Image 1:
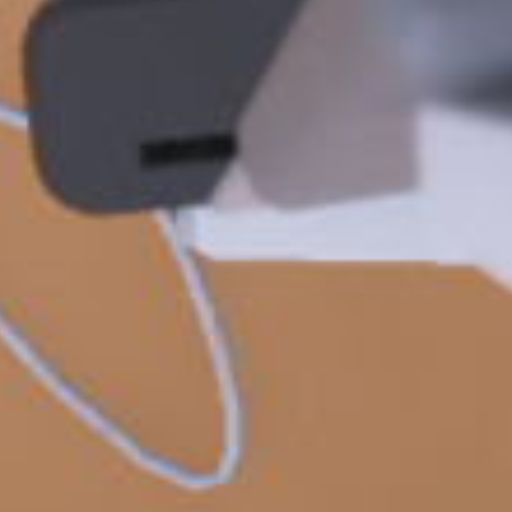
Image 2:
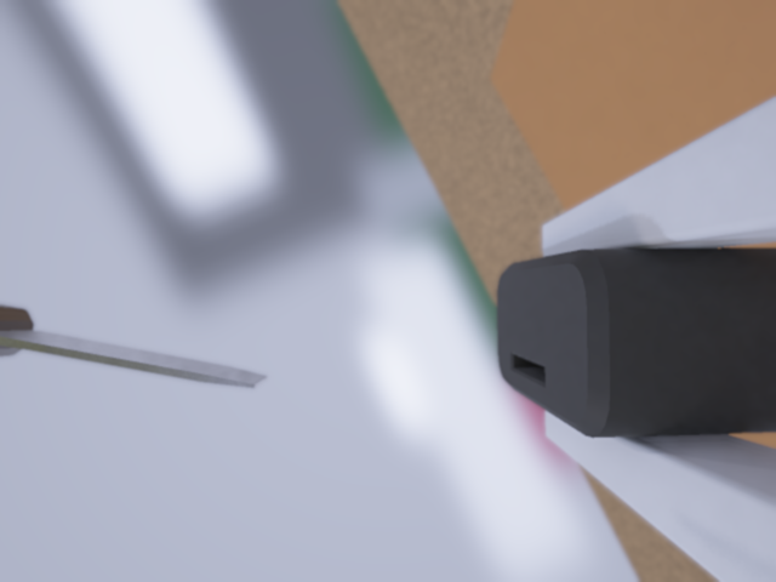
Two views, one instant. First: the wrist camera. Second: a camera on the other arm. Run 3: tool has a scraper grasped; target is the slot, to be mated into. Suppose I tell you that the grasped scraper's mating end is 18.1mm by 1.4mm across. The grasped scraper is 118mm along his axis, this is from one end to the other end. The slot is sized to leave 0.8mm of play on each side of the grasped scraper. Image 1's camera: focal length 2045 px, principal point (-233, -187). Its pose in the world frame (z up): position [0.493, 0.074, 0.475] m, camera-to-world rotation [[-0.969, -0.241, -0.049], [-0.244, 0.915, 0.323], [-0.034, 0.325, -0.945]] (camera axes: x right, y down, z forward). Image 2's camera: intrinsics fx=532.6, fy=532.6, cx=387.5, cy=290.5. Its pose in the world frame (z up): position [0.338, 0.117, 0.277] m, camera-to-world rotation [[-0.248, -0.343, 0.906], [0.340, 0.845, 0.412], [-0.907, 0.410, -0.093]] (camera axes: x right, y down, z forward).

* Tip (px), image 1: (299, 198)
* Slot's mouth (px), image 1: (223, 146)
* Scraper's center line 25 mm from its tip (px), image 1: (328, 170)
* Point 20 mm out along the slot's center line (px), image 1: (238, 163)
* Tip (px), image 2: (262, 381)
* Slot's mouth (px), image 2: (526, 367)
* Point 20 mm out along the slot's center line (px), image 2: (419, 370)
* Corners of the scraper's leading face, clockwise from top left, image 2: (255, 384), (268, 375), (268, 379), (254, 388)
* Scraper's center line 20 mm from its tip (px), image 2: (148, 360)
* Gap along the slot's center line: 48 mm
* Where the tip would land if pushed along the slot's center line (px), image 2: (531, 375)
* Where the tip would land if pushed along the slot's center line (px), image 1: (250, 152)
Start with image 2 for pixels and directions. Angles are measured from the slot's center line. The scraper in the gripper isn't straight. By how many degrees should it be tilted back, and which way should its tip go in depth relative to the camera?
2°, tip toward the camera
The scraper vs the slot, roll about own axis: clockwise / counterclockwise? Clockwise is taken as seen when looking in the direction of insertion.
Counterclockwise
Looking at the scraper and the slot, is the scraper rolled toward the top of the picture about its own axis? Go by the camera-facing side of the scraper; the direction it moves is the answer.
Yes
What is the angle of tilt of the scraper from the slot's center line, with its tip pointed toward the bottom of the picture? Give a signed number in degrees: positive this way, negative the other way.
12
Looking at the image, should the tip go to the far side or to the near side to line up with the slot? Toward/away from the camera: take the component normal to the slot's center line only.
Far side
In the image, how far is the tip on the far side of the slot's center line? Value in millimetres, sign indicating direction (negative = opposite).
-3
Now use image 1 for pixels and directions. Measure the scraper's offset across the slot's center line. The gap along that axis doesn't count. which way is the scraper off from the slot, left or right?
right
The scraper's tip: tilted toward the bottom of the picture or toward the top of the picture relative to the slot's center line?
Down
